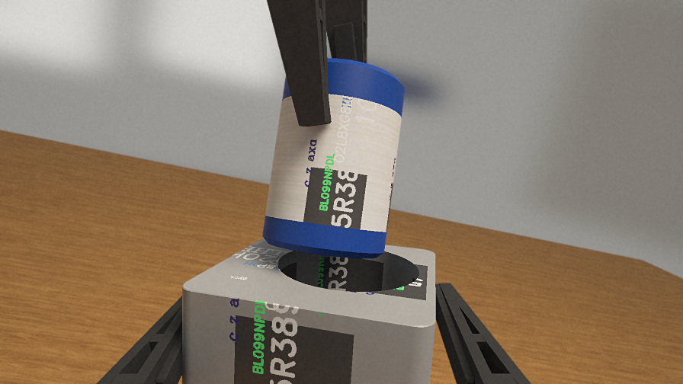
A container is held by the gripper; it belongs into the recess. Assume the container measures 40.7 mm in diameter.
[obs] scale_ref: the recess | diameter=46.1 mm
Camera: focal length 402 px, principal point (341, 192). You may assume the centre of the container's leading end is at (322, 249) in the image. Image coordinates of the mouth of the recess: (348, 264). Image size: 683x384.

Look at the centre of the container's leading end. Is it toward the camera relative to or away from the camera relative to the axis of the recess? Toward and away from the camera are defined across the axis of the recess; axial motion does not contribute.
Away
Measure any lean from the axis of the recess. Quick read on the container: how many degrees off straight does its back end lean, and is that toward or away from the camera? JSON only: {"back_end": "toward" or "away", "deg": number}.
{"back_end": "away", "deg": 11.2}
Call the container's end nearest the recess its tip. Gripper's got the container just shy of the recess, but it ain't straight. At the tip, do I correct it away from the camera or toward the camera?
Away
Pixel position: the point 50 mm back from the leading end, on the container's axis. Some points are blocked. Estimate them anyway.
(342, 103)
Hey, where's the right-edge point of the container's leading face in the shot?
(377, 256)
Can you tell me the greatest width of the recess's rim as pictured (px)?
141 px
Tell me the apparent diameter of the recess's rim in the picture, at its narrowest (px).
45 px
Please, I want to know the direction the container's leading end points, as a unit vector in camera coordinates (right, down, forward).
[-0.13, 0.99, -0.06]
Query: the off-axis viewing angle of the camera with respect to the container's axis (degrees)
84.9°
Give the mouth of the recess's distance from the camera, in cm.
13.4 cm
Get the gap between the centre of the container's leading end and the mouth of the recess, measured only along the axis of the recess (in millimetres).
4.0 mm
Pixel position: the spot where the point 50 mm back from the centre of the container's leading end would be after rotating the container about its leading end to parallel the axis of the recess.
(331, 96)
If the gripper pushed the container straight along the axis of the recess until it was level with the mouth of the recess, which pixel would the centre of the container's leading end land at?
(322, 260)
